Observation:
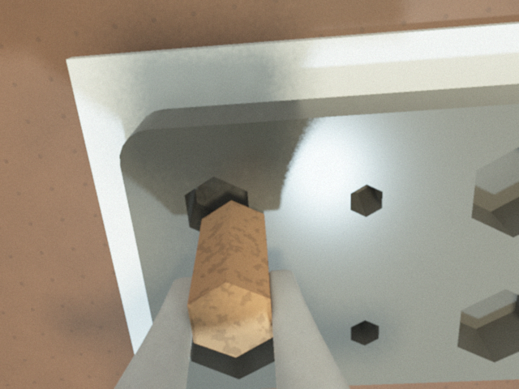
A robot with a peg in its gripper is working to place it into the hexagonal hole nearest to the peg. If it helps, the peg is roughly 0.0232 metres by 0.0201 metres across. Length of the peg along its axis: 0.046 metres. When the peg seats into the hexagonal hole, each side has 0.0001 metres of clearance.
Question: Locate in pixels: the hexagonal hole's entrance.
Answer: (217, 209)

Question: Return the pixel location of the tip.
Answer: (235, 231)

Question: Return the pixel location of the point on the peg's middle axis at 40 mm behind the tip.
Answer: (231, 307)

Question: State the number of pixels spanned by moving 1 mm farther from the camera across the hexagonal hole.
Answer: 2.7

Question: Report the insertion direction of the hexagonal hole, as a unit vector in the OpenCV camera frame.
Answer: [0.03, -0.42, 0.91]

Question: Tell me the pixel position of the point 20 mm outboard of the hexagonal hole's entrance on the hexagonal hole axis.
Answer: (211, 240)

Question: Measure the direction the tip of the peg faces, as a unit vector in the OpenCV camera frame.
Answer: [-0.02, -0.43, 0.90]

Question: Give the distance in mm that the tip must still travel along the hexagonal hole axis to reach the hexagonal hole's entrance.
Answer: 1.6 mm

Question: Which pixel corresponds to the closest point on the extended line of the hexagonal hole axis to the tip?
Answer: (217, 211)

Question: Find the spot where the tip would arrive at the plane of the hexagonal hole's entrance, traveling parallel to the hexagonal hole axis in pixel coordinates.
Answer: (235, 228)

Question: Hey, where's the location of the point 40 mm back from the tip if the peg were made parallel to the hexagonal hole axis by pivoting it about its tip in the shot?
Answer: (224, 306)

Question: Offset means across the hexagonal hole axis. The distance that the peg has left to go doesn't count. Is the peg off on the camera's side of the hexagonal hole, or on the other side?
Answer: the other side

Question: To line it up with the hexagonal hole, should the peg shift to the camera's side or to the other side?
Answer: the camera's side

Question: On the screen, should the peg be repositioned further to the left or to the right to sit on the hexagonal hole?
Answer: It should be repositioned further to the left.

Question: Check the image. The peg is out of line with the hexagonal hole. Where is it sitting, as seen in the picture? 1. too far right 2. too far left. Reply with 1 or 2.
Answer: 1

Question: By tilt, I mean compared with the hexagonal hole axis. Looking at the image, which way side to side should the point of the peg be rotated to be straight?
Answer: Right

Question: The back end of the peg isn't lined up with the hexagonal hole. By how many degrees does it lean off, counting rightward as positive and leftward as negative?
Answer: +3°

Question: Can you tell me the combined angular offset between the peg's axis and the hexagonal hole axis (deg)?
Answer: 3 deg
